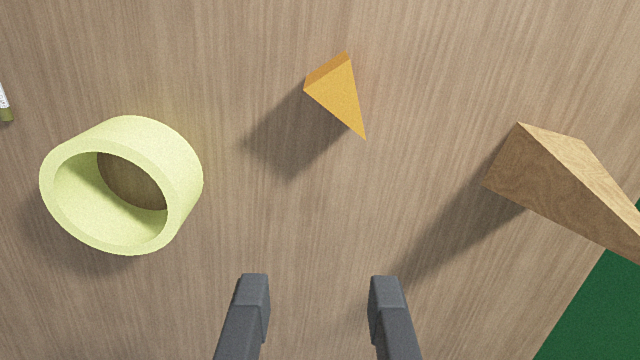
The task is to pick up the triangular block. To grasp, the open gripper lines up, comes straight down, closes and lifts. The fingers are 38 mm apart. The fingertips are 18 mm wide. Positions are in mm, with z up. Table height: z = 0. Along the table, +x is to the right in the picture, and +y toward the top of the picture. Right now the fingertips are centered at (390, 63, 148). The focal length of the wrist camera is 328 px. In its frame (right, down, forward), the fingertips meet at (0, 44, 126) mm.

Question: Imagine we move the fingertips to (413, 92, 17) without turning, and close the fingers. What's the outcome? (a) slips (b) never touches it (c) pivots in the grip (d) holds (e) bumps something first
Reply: d
